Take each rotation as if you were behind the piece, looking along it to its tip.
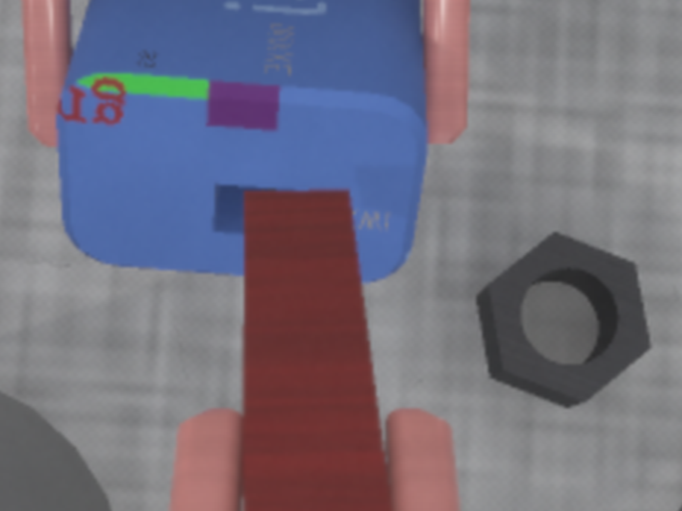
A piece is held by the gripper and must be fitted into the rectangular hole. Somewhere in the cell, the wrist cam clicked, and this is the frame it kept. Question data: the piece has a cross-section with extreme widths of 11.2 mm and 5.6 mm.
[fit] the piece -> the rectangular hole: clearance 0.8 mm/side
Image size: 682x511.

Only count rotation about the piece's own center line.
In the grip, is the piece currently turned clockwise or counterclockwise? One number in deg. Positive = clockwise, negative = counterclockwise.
0
